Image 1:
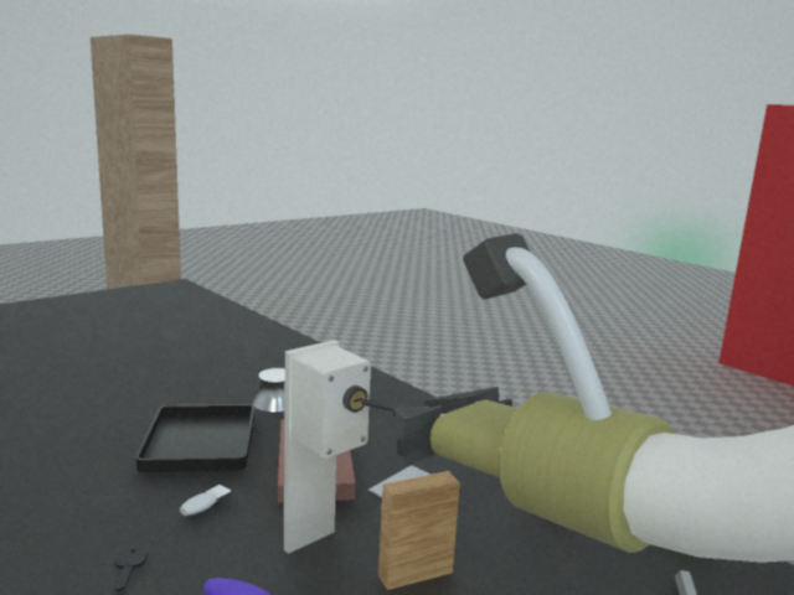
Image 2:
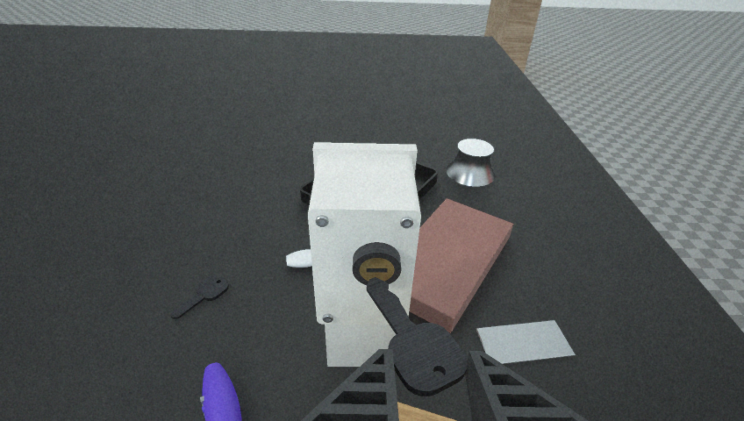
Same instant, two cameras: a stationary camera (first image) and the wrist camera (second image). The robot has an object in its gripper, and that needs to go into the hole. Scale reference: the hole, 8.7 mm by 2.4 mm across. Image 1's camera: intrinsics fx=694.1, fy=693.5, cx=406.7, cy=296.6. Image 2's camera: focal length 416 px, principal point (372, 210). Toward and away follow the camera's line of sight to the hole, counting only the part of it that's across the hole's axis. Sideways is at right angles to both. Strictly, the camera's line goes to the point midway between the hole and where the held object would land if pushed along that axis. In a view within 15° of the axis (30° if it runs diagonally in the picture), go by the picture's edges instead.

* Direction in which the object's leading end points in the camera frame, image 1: [-0.94, -0.13, 0.32]
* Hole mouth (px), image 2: (376, 270)
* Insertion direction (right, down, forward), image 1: [-0.68, -0.23, 0.70]
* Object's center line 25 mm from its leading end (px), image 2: (405, 326)
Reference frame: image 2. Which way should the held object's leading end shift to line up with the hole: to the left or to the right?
Right
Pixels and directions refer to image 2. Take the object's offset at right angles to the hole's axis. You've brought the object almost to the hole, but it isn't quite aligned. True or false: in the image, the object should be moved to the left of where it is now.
False
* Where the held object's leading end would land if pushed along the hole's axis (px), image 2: (372, 266)
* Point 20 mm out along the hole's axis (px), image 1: (374, 409)
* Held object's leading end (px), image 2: (372, 280)
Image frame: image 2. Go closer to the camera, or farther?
Farther.
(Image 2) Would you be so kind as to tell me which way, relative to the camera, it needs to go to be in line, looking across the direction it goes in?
Away from the camera
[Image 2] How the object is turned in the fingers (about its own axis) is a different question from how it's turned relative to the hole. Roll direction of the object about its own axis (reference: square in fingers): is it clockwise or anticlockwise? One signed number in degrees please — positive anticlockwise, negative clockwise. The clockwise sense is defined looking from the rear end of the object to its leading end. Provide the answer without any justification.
0
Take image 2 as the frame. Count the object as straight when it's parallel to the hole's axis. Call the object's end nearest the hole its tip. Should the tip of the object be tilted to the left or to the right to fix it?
The tip should be tilted to the right.
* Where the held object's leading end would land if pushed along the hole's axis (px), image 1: (355, 398)
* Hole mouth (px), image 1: (357, 400)
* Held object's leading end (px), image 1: (361, 401)
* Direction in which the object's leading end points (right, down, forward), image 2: [-0.46, -0.54, 0.70]
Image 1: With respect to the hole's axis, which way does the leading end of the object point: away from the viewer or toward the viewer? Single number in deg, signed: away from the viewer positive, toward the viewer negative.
-22
